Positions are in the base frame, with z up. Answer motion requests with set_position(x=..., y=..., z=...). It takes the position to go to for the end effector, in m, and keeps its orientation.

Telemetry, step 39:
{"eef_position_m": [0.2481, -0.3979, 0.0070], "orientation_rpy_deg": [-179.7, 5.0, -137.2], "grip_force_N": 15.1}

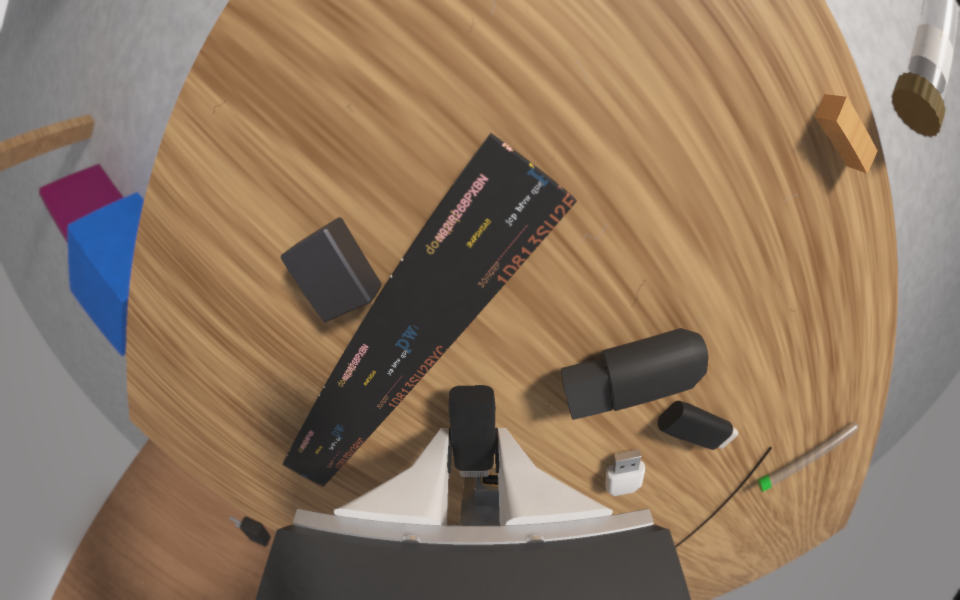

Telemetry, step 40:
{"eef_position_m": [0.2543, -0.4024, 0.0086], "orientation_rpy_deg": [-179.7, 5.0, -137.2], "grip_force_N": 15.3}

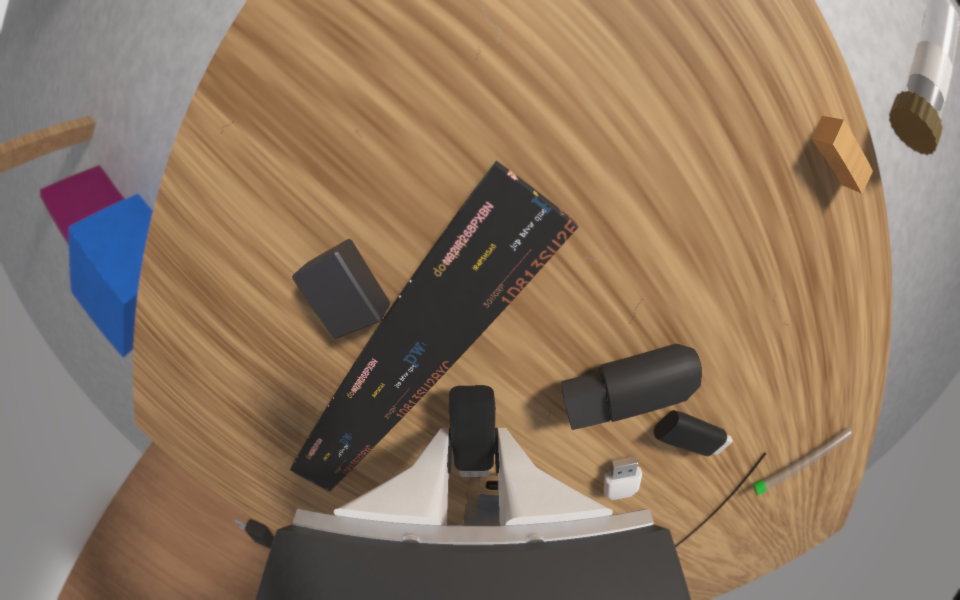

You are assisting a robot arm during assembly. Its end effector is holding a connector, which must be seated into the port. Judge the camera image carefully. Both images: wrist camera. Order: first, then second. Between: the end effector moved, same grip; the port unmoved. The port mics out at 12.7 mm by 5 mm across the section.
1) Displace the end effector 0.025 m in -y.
set_position(x=0.2543, y=-0.4274, z=0.0086)
